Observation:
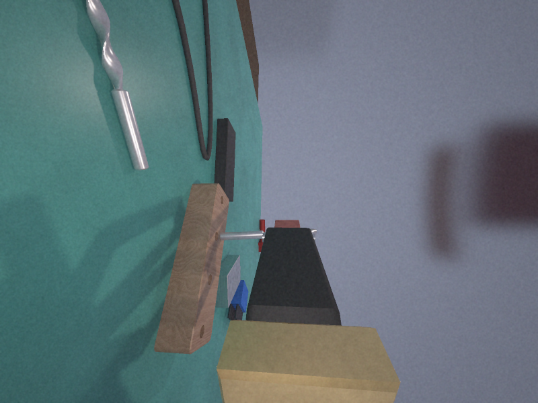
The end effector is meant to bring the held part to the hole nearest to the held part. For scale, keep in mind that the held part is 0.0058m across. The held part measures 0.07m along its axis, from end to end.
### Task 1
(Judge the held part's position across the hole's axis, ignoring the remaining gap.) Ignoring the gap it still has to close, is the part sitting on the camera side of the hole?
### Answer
No
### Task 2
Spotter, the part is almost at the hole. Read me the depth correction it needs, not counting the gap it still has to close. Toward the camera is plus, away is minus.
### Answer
+3.7 mm
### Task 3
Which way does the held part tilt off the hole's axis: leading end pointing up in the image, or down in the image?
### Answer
Down
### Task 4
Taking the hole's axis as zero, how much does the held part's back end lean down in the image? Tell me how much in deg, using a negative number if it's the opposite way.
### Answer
-3
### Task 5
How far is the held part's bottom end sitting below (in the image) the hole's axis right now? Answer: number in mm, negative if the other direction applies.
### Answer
0.0
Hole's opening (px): x=216, y=236
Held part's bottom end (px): x=220, y=236
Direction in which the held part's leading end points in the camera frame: [-1.00, 0.04, -0.01]
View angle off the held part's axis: 76°
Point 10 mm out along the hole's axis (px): x=230, y=236
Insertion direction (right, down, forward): [-1.00, 0.00, 0.08]
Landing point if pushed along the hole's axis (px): x=218, y=236
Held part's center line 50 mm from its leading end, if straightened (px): x=288, y=237
